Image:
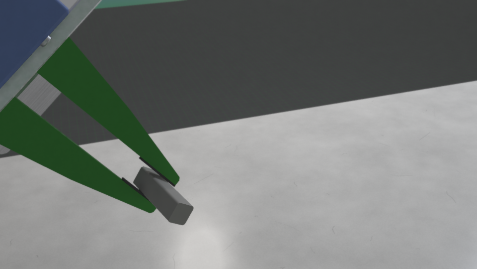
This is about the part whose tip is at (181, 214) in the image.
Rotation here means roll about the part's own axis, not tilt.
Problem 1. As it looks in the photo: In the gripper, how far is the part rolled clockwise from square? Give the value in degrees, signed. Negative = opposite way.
-16
